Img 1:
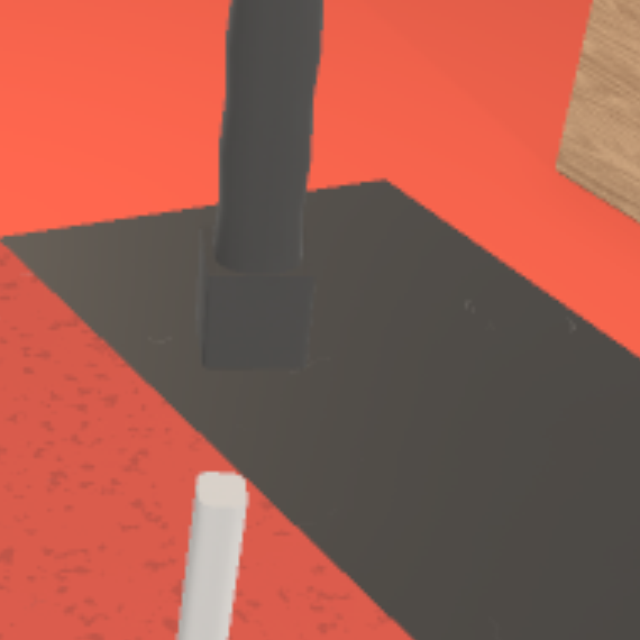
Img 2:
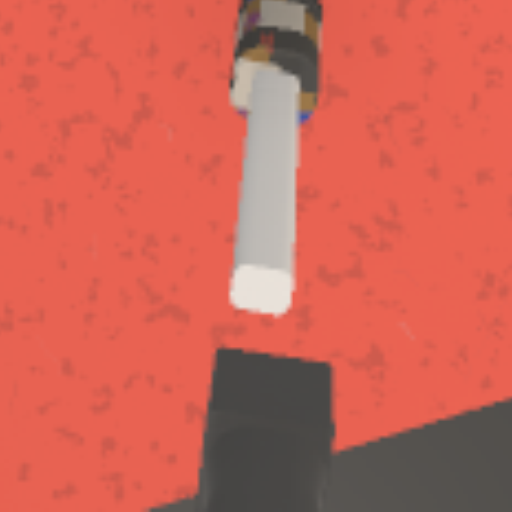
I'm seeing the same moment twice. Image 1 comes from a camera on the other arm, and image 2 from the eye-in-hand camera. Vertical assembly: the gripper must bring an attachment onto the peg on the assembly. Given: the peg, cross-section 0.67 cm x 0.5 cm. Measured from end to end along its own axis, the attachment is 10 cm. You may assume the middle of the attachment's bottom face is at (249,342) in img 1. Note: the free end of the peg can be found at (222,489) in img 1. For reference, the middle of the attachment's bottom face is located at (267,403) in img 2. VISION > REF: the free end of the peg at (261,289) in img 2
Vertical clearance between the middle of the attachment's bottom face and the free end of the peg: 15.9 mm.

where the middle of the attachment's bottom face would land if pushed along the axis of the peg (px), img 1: (230,482)
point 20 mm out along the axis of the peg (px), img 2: (253,422)
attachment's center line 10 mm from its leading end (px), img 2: (264,476)
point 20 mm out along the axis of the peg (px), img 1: (246,309)
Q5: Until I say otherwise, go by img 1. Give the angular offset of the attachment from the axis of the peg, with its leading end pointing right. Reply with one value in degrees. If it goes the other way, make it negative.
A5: 2.9
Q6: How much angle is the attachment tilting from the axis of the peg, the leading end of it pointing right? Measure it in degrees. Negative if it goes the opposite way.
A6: 2.9
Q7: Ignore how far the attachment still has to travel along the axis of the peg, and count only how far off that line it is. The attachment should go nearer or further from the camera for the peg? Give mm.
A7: Nearer, 2 mm.
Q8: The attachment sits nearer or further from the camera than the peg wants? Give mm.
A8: Further, 2 mm.
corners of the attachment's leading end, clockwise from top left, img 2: (216,343), (333,361), (319,463), (201,445)
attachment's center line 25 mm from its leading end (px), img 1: (269,89)
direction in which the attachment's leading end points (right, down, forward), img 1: [0.01, 0.79, 0.61]
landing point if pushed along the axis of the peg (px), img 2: (273,300)
